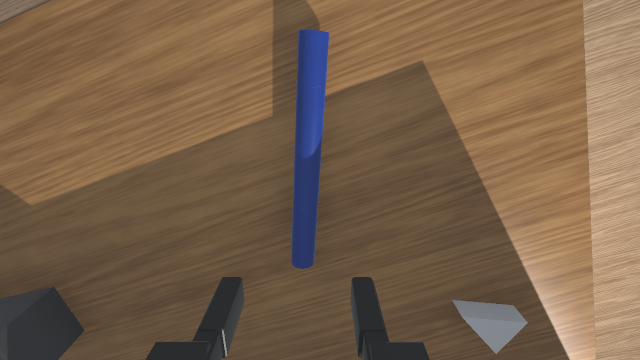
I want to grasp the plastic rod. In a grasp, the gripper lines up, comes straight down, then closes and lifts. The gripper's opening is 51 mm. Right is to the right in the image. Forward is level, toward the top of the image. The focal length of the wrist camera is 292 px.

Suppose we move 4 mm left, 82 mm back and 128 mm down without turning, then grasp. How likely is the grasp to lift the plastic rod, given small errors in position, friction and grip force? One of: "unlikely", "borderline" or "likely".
borderline

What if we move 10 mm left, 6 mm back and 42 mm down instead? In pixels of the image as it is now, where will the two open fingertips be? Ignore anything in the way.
(244, 249) and (326, 250)

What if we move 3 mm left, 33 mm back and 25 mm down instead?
(253, 305) and (339, 305)

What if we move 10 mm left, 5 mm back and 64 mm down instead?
(252, 229) and (327, 229)

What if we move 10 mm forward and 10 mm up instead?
(235, 287) and (354, 287)

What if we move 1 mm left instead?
(241, 290) and (348, 290)

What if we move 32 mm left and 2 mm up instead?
(175, 292) and (283, 292)

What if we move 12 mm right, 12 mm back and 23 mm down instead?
(276, 278) and (366, 278)

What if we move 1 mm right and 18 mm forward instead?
(241, 257) and (354, 257)
